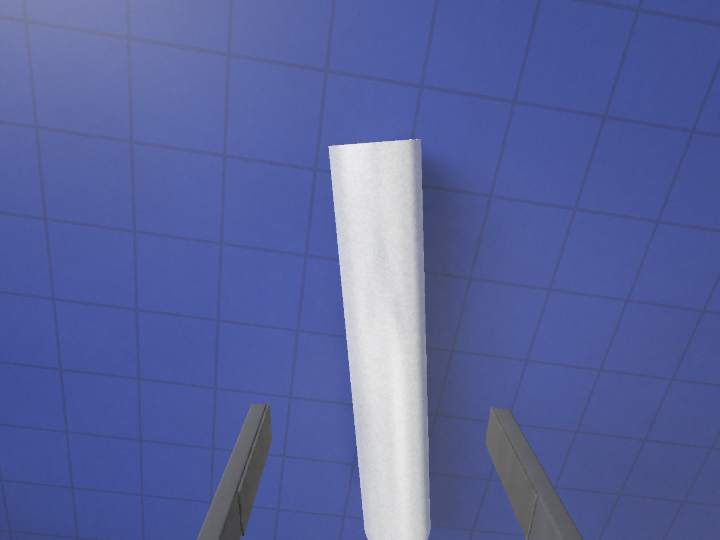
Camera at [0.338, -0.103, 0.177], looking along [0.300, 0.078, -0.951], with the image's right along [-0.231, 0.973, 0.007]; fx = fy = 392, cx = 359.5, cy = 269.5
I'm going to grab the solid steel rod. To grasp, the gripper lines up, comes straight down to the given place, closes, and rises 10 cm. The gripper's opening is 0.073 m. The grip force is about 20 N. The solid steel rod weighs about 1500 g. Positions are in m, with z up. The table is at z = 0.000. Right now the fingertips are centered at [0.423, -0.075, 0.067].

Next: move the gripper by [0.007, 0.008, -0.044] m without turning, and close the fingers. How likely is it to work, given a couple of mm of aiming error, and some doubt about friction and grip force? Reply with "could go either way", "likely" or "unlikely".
could go either way
